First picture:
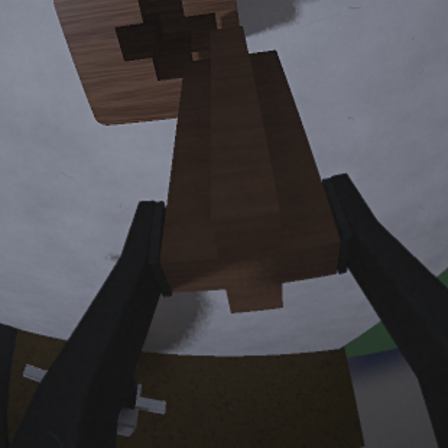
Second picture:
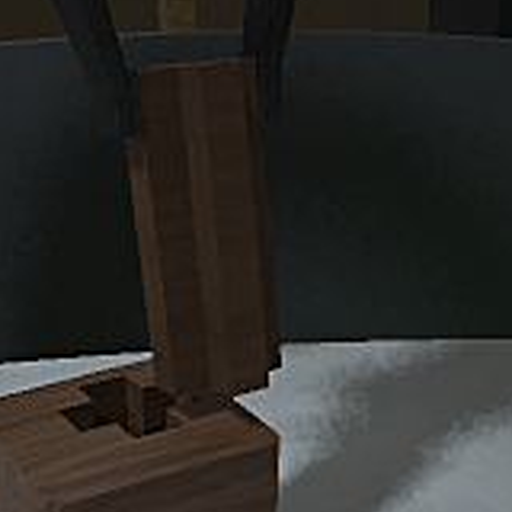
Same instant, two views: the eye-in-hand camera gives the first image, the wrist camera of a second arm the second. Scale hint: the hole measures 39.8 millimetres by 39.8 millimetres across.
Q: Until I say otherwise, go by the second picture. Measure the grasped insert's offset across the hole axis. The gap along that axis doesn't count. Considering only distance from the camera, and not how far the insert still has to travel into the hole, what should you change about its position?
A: Move it farther from the camera
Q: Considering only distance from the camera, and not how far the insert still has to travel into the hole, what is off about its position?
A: It is too close to the camera
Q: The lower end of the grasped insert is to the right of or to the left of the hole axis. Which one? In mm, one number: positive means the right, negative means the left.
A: 26.8
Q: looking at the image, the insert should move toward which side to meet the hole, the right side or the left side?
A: the left side
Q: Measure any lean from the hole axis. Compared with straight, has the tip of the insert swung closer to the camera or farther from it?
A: closer
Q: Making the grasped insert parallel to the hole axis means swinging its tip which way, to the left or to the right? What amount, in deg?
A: 5° left
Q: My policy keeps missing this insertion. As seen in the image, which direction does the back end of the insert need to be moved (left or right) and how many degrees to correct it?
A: Right, 5 degrees
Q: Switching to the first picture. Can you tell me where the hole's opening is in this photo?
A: x=167, y=38
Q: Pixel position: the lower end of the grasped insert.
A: x=232, y=69
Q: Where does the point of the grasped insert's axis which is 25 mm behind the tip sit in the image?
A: x=235, y=103
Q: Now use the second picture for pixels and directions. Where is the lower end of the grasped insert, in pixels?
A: x=219, y=377
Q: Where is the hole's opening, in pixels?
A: x=129, y=405
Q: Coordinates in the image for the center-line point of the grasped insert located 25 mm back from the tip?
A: x=211, y=295
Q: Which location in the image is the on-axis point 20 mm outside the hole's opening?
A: x=126, y=344
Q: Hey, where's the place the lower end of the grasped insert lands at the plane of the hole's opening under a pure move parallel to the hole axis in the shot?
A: x=219, y=404
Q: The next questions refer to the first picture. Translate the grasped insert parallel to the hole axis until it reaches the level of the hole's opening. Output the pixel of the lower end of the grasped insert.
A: x=230, y=57
